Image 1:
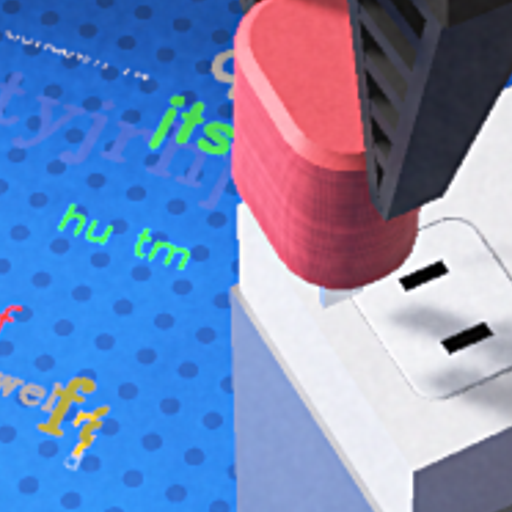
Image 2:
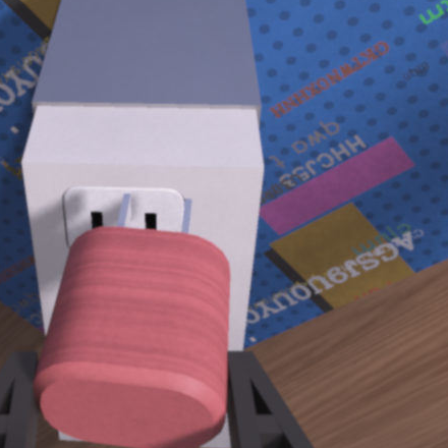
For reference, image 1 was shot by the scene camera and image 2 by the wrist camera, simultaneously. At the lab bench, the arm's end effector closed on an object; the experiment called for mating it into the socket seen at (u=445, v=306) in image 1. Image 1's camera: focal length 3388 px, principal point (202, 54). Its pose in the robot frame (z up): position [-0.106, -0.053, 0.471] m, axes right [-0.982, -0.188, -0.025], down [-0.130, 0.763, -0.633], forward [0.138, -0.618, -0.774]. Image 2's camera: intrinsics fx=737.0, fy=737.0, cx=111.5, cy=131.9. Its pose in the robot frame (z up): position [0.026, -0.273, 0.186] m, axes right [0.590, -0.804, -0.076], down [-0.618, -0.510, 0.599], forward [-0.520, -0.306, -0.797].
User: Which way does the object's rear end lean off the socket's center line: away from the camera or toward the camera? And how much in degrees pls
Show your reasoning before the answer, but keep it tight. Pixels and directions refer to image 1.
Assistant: If it were straight, the object would be seen about 36° from end-on
It's seen about 32° from end-on
Its rear end leans 36 - 32 = 4° toward the camera, so its tip points away from the camera
So: 4° toward

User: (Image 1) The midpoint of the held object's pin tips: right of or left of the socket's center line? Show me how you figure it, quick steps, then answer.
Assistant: Tip at (320, 264), socket at (445, 306)
Gap along the axis ≈ 11.5 mm
Pushed straight in, it lands at (320, 309)
Its miss has a component of 125.1 px left
Scale that way ≈ 6.8 px/mm
Offset = 125.1 / 6.8 = 18.4 mm
So: left

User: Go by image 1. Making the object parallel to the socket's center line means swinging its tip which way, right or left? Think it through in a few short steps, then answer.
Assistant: Tip at (320, 264)
30 mm back along its center line: (327, 149)
If it were straight, that would be at (320, 137)
The difference has a component of 7.7 px right
At about 7.27 px/mm, that's 7.7 / 7.27 = 1.1 mm
Its rear end leans asin(1.1 / 30) = 2° that way, so its tip points left
So: right

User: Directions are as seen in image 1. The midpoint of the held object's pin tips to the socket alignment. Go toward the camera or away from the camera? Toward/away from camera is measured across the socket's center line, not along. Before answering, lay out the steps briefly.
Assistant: Image 1: tip at (320, 264), socket at (445, 306)
Image 2: tip at (157, 206), socket at (123, 224)
Let g be the gap along the axis, d the offset away from image 1's camera, and s the offset to the right in image 1
s ≈ -18.4 mm
In image 1 it looks 5.0 mm out along the axis: 0.57 g + 0.82 d + 0.03 s = 5.0
In image 2 it looks 6.7 mm across the axis (right is positive): 0.9 d - 0.43 s = 6.7
Solving: g = 11.7 mm, d = -1.3 mm
So: away
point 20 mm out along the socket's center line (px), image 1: (449, 226)
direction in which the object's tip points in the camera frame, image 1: [-0.01, 0.58, 0.82]
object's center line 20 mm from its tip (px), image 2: (147, 277)
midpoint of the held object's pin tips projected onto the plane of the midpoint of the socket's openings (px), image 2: (159, 171)

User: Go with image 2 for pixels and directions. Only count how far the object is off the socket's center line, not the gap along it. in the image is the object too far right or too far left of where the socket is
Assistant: too far right

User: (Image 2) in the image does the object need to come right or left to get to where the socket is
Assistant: left
